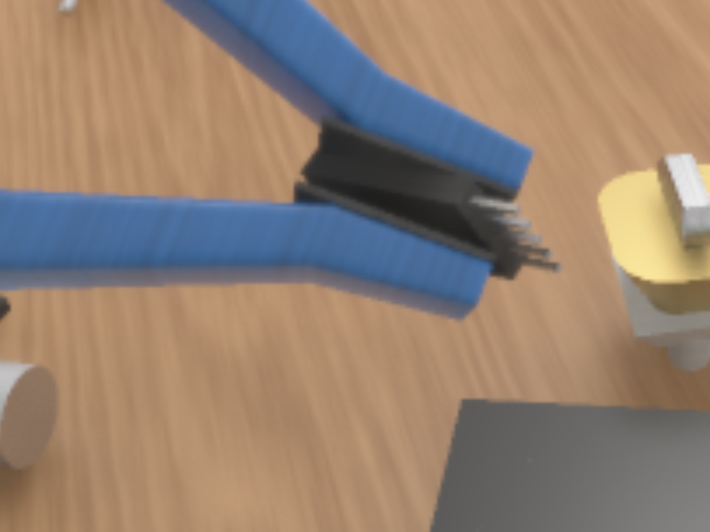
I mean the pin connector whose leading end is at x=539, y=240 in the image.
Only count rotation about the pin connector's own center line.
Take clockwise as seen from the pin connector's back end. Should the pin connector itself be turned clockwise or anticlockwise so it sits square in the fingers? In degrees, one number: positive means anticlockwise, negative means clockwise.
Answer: -16

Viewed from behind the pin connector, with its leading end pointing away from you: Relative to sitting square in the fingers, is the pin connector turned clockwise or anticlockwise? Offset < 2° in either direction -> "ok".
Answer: anticlockwise
